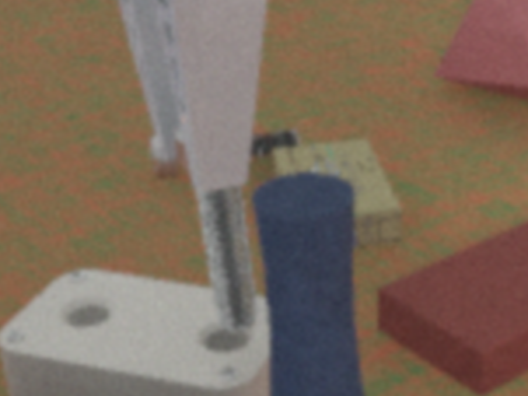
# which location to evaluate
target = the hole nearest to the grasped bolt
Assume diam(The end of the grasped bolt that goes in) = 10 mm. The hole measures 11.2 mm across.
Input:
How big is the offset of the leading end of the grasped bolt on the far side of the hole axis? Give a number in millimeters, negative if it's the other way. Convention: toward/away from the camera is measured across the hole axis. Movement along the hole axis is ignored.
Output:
-1.6

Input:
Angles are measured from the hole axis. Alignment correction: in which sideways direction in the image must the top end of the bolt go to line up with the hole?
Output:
Right

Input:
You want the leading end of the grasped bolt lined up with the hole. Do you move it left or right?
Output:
left

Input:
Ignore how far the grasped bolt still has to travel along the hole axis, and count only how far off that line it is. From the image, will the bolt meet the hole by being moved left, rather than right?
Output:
Yes
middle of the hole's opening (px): (226, 335)
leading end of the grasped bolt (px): (238, 319)
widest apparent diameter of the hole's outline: 46 px
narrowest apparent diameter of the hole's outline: 25 px
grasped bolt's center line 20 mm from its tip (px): (228, 252)
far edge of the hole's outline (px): (225, 323)
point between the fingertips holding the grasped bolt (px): (202, 167)
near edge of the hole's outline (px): (227, 348)
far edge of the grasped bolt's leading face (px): (236, 308)
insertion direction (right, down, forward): [0.01, 0.87, 0.50]
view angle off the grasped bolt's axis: 53°
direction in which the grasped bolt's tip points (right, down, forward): [0.03, 0.82, 0.57]
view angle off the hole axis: 57°
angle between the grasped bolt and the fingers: 5°
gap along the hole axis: 5.3 mm
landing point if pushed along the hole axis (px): (240, 337)
